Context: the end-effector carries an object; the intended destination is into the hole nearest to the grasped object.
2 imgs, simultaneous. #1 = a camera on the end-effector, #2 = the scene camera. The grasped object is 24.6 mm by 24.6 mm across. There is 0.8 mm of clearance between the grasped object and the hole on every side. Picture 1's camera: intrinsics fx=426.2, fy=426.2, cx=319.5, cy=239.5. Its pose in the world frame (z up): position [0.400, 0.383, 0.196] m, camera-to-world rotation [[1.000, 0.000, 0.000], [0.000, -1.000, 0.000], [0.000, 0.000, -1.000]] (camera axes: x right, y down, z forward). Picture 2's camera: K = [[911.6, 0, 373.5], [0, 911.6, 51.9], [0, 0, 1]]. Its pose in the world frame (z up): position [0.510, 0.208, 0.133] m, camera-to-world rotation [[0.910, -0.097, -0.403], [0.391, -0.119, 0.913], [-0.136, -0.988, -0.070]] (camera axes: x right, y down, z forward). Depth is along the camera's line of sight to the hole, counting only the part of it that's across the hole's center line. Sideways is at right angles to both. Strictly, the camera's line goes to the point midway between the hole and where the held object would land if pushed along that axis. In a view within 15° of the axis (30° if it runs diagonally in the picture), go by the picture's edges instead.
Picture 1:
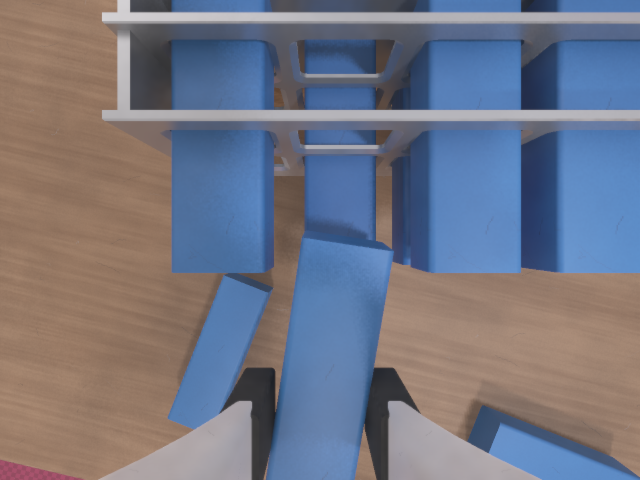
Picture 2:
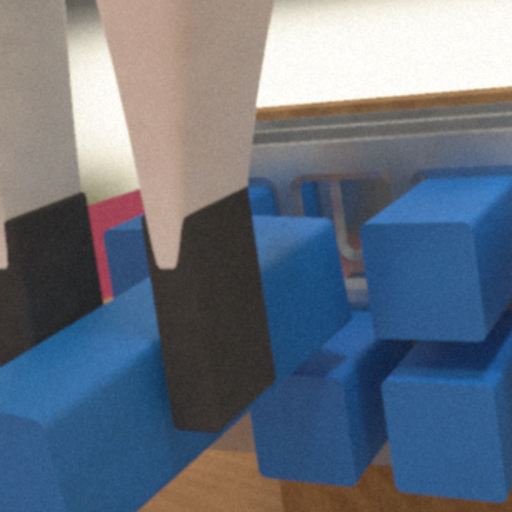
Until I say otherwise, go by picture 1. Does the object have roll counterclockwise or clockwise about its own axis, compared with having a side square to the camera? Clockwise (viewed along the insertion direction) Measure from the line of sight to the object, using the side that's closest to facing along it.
Clockwise
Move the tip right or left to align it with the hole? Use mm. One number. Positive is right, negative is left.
-0.6
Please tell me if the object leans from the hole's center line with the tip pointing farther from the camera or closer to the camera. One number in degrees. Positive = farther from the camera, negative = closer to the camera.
-5
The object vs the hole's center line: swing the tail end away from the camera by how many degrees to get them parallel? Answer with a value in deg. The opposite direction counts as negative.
-5
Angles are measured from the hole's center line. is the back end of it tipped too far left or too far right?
left
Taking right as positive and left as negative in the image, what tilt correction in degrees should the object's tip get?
-9°
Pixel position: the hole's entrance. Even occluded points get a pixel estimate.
(343, 143)
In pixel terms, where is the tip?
(345, 239)
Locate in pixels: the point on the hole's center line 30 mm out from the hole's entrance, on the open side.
(343, 247)
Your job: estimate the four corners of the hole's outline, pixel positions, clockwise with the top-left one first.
(295, 131), (397, 131), (382, 152), (300, 152)
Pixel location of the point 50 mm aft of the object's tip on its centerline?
(319, 403)
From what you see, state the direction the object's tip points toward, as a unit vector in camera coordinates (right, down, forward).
[0.15, -0.98, -0.10]
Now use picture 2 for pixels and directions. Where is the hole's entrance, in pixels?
(347, 231)
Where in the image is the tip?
(298, 268)
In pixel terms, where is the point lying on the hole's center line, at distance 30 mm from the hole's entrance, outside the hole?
(291, 271)
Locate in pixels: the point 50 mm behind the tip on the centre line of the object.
(138, 386)
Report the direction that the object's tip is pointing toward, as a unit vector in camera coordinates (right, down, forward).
[0.51, -0.23, 0.83]
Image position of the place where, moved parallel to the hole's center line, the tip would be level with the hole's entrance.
(349, 231)
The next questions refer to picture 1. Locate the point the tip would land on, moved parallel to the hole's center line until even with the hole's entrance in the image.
(345, 143)
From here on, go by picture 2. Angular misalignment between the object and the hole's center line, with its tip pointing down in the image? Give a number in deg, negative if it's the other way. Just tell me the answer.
-1
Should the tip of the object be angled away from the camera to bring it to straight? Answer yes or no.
yes
